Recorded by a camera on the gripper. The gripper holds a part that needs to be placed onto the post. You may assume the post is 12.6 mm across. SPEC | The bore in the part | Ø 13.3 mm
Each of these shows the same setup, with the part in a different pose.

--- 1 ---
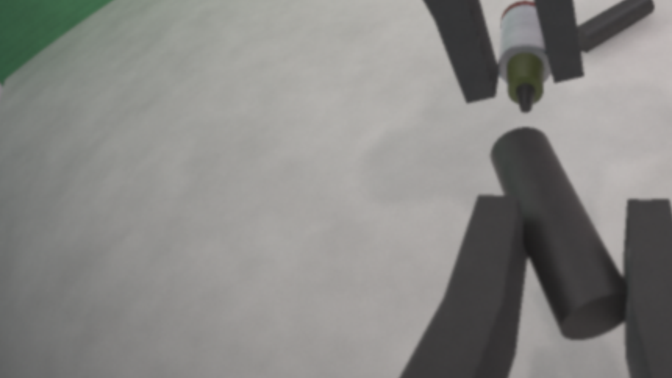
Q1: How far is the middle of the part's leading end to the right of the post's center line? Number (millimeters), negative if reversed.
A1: -2
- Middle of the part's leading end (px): (519, 150)
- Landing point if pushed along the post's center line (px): (519, 107)

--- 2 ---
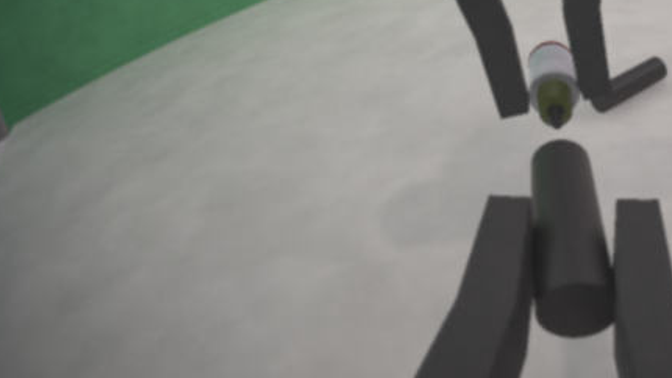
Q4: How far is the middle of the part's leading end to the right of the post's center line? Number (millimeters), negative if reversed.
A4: 0
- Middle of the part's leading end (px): (560, 164)
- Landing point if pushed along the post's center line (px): (556, 124)

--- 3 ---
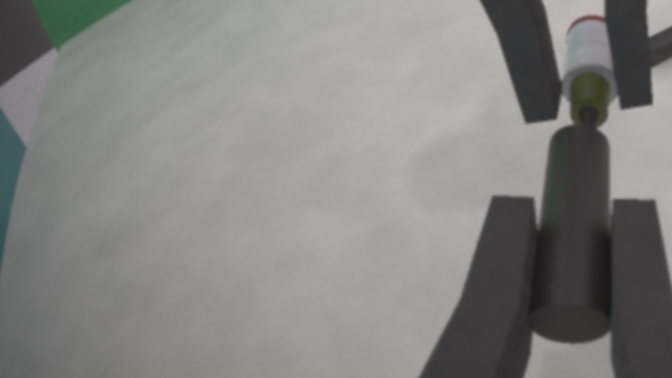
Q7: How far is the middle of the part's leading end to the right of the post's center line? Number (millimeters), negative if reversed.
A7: -2
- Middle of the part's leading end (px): (579, 146)
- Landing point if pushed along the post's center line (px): (580, 132)

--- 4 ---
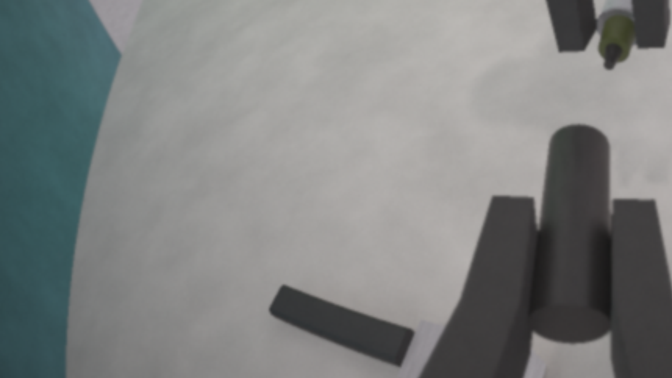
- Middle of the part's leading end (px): (579, 146)
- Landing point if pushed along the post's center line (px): (609, 52)

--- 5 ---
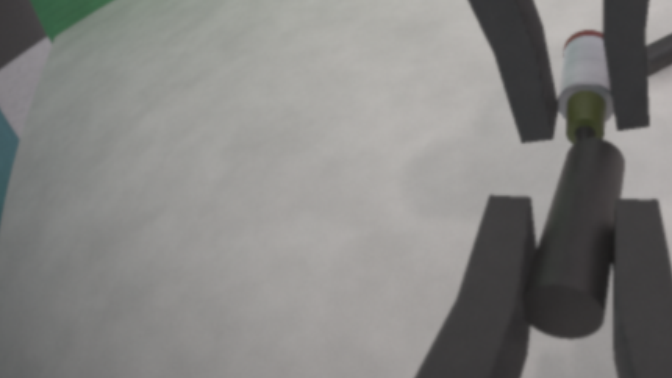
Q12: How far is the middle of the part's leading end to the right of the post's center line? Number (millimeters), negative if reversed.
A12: 3
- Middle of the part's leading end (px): (595, 163)
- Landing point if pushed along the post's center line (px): (595, 154)

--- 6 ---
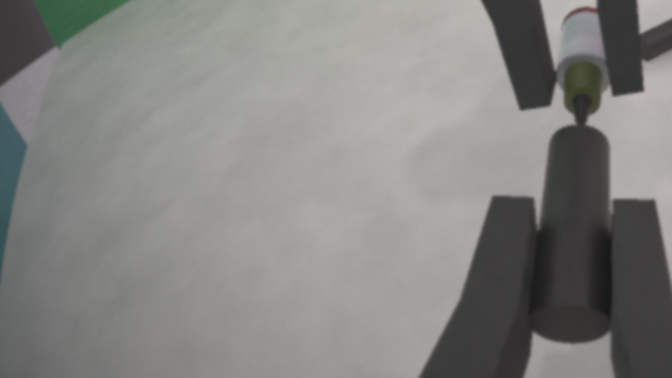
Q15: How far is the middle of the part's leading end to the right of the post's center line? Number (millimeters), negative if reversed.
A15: 0
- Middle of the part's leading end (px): (579, 146)
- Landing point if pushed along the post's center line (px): (580, 120)

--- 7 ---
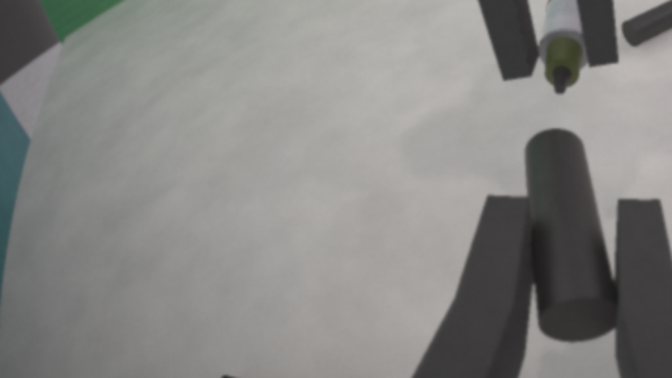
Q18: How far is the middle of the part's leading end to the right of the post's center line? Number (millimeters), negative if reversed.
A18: 1
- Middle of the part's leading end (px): (554, 151)
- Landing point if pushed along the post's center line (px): (560, 96)

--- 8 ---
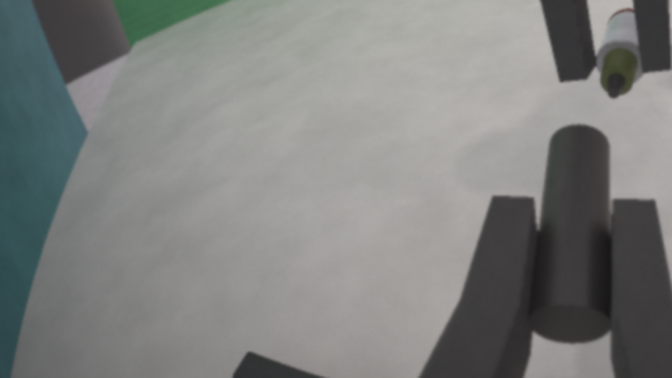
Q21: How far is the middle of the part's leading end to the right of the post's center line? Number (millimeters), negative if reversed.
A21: -5
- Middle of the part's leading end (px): (579, 146)
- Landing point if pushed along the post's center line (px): (596, 91)
